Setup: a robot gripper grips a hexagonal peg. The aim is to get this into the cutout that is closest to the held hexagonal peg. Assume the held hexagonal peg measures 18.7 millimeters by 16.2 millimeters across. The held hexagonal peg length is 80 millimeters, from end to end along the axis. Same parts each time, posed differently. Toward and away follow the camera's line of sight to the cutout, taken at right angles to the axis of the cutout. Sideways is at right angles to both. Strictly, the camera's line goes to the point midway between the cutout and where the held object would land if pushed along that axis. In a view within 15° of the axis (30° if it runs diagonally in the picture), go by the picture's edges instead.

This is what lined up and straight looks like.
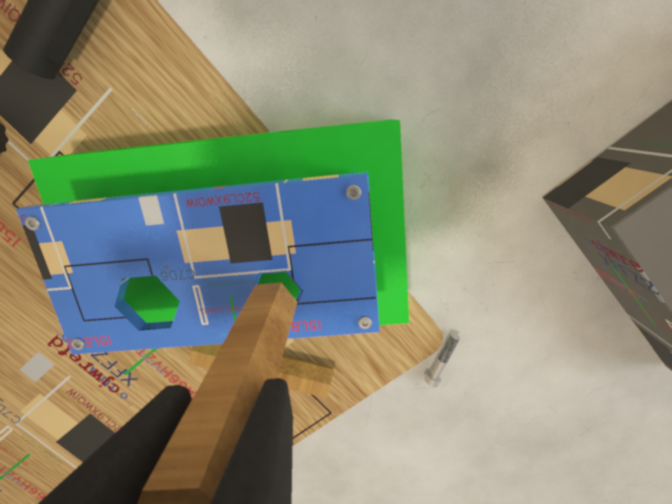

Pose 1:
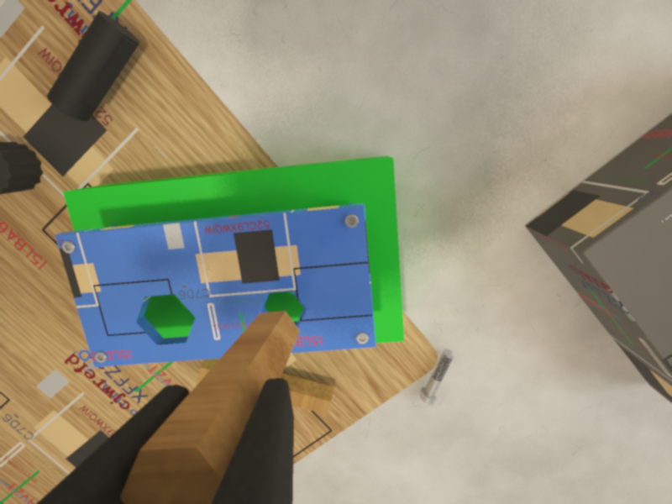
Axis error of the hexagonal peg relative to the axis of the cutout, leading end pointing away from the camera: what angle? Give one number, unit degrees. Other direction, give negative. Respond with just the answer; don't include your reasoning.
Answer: 7.7
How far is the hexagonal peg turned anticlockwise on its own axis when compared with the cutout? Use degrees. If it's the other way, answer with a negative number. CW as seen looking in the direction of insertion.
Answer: 0.0
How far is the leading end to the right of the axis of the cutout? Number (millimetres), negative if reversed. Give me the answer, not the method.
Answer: 0.7
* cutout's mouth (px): (282, 310)

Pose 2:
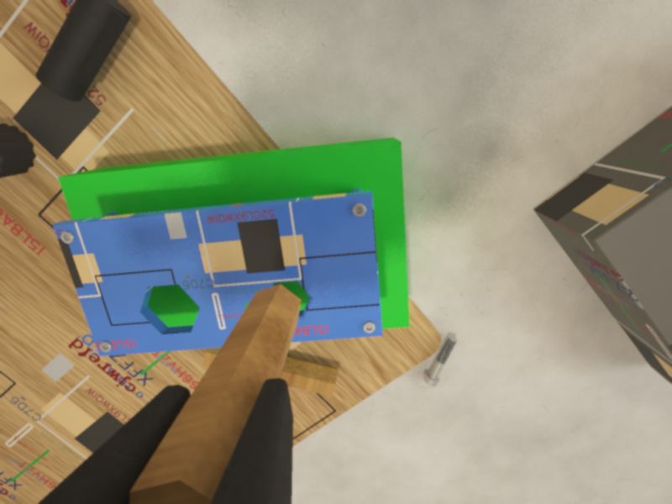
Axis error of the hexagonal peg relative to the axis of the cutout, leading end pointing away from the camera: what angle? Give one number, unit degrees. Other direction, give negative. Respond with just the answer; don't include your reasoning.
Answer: 0.7
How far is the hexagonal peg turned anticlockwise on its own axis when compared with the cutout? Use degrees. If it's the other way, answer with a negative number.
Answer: 14.5
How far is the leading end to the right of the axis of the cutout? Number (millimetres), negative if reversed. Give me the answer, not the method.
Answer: -3.1
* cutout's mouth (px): (288, 300)

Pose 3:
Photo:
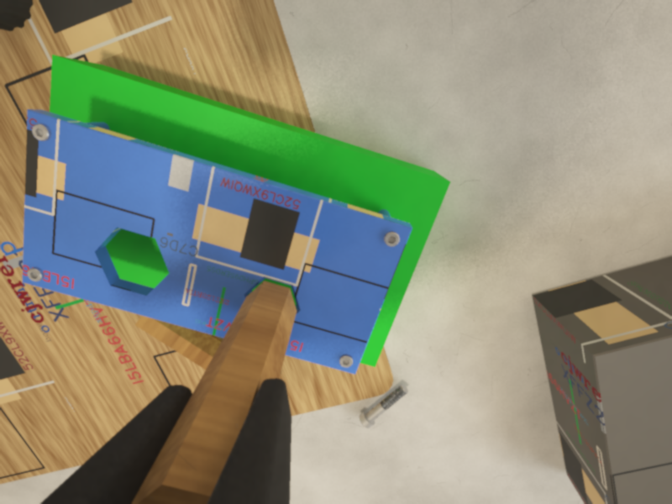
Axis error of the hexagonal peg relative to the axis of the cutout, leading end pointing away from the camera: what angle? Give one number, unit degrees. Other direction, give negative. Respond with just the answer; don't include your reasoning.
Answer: 0.0
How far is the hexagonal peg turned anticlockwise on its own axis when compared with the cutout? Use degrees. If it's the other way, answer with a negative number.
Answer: 0.0
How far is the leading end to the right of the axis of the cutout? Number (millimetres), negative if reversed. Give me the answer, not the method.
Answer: 0.0
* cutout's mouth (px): (272, 302)

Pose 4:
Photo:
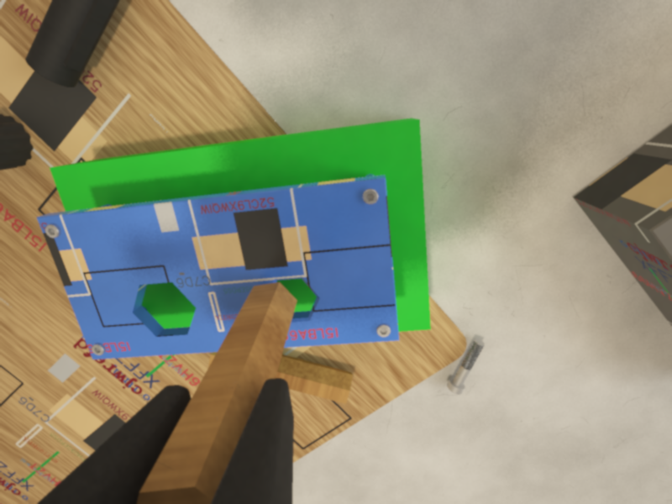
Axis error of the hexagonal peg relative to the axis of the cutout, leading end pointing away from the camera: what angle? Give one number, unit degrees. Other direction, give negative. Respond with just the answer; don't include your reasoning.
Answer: 1.6
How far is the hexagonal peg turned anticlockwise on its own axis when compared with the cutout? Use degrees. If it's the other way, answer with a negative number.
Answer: 3.0
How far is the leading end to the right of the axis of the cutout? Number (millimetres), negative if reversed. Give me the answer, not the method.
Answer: -6.1
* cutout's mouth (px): (292, 300)

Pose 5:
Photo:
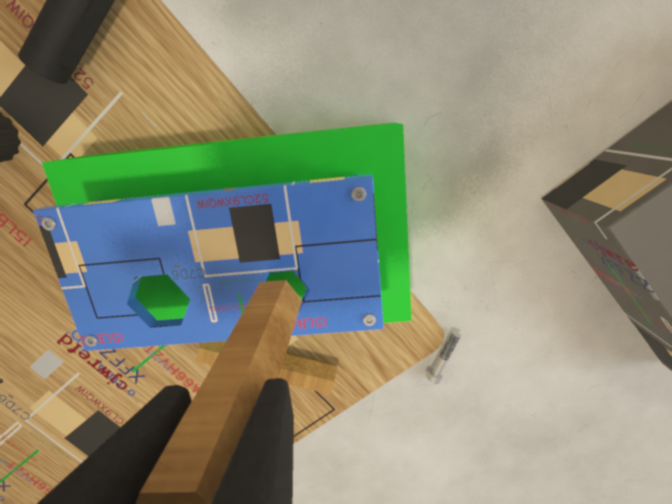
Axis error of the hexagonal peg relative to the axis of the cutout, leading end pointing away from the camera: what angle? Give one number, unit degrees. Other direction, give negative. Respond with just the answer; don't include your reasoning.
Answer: -1.7
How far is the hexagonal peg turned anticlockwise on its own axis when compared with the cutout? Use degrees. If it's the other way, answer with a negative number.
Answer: 0.0
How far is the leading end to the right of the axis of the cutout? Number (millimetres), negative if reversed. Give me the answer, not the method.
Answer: -1.1
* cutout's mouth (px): (283, 291)

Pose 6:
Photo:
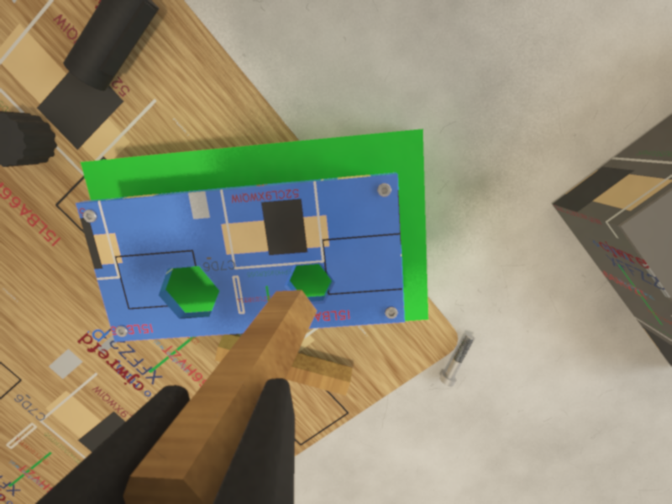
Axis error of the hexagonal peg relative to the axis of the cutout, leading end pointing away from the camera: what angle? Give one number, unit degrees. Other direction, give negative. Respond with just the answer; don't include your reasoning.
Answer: -2.2
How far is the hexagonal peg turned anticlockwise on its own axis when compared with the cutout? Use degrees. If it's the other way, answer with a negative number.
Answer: 0.5
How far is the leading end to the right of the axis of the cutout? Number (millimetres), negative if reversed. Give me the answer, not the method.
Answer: -3.4
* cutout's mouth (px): (309, 284)

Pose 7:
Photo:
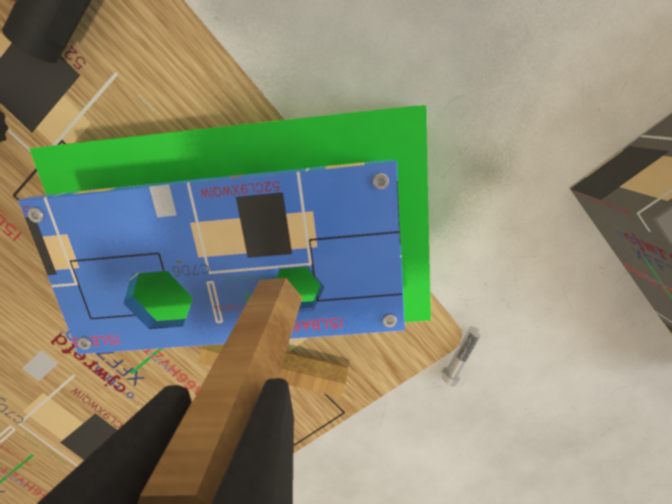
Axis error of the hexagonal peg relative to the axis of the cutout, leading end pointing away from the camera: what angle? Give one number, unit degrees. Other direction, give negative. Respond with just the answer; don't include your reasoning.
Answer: -2.0
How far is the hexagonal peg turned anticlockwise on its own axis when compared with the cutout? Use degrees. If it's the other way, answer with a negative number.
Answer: 0.0
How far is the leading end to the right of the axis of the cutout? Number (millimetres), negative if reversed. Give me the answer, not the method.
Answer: -5.3
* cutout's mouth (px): (295, 289)
